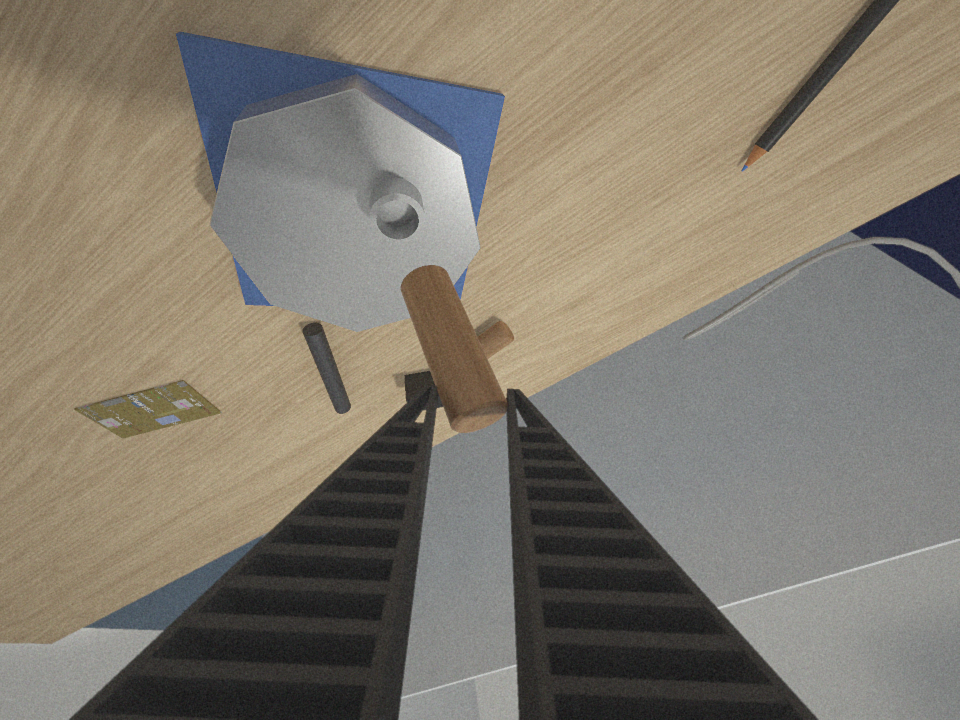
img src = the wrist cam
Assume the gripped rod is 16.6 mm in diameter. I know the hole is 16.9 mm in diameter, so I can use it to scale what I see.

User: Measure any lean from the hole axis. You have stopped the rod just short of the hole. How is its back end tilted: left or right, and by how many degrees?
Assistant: Right, 12°

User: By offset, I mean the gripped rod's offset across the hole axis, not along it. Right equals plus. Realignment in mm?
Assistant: -7 mm

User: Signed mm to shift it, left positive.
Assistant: 7 mm

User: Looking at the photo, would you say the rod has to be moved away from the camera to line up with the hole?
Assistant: Yes

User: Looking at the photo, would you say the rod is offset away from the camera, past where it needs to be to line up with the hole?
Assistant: No

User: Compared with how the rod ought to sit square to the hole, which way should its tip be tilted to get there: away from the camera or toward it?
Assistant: Away from the camera

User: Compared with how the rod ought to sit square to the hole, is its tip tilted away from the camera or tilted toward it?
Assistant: Toward it
